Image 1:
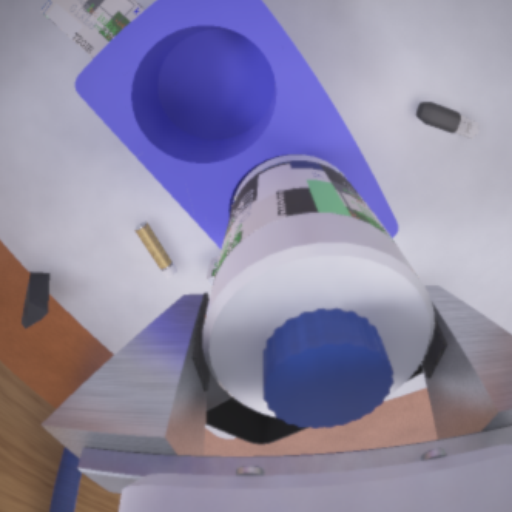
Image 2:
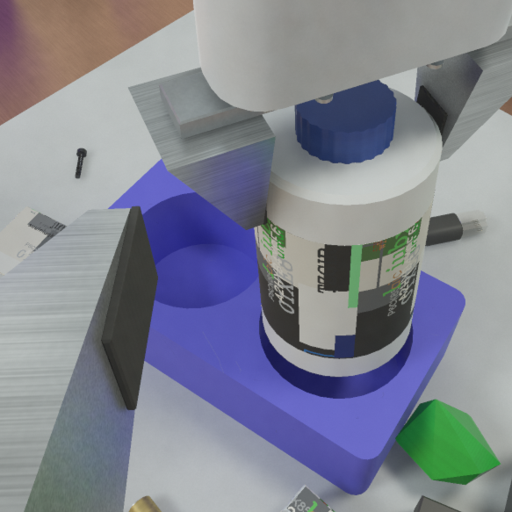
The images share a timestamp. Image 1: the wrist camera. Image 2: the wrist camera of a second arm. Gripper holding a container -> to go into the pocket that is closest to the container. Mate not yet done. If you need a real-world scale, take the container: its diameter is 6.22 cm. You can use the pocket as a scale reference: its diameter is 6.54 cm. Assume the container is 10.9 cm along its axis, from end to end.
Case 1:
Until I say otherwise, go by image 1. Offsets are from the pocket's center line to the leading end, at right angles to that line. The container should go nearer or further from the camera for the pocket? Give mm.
Further, 2.2 mm.
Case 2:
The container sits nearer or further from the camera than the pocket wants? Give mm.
Nearer, 2.2 mm.
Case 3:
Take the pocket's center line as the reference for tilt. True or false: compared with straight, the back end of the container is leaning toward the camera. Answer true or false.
true
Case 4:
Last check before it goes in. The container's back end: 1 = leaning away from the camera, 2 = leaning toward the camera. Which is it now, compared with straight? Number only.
2
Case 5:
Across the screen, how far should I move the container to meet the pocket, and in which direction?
1.4 mm to the left
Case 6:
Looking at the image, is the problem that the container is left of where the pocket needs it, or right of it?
It's right of it.
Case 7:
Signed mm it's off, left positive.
-1.4 mm
